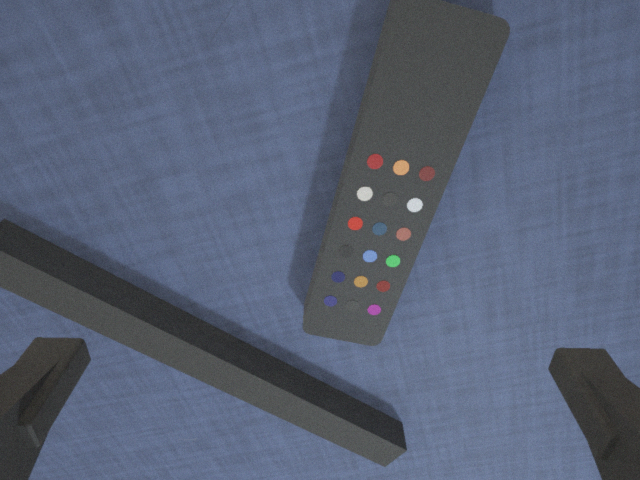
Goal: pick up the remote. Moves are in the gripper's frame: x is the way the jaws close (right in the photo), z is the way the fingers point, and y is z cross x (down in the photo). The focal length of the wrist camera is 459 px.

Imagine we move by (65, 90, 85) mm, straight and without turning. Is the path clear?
Yes

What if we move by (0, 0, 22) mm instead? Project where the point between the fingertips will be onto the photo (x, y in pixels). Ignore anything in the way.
(320, 292)

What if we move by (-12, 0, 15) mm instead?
(271, 307)

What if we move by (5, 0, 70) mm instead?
(337, 206)

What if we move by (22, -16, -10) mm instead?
(442, 333)

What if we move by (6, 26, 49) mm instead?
(337, 303)

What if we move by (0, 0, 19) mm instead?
(320, 297)

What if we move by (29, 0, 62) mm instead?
(409, 219)

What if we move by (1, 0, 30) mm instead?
(325, 273)
